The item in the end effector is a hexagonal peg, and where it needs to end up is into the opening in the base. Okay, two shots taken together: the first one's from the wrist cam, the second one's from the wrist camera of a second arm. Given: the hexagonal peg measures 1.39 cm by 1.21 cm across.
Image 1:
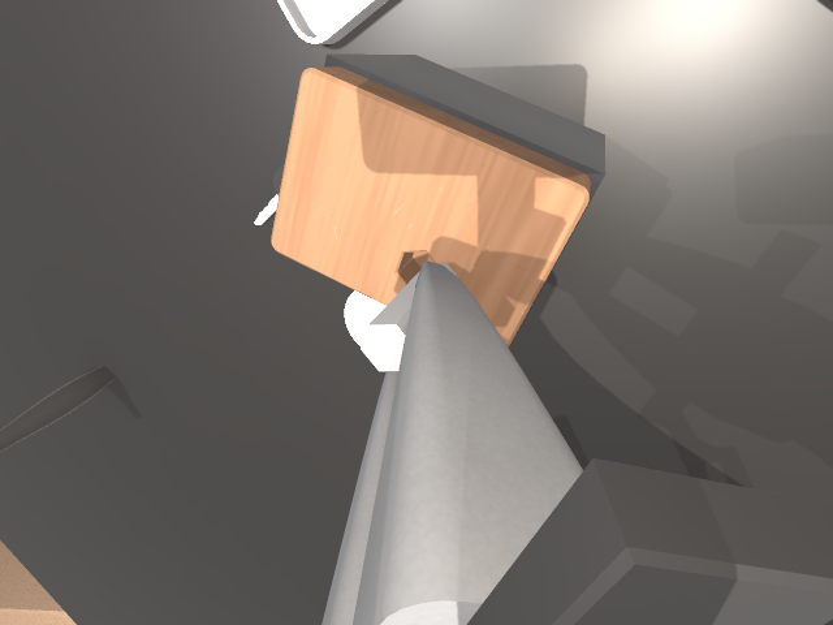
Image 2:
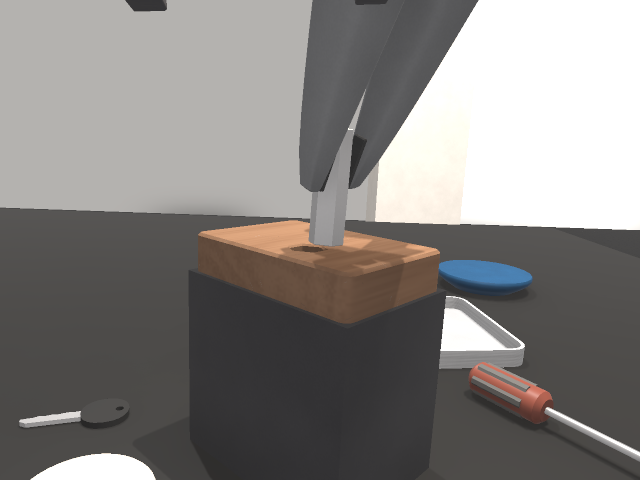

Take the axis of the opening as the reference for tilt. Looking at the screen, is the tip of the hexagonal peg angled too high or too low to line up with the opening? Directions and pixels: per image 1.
Too low
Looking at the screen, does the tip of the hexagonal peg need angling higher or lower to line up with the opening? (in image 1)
Higher
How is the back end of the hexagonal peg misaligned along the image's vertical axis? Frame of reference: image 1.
Tilted up
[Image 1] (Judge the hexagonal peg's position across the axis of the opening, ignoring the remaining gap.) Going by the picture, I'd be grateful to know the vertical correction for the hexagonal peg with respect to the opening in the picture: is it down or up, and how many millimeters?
Up, 1.1 mm
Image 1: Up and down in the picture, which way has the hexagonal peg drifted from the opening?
Down
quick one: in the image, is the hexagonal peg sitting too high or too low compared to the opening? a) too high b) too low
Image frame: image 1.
b
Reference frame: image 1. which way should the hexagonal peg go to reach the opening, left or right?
left
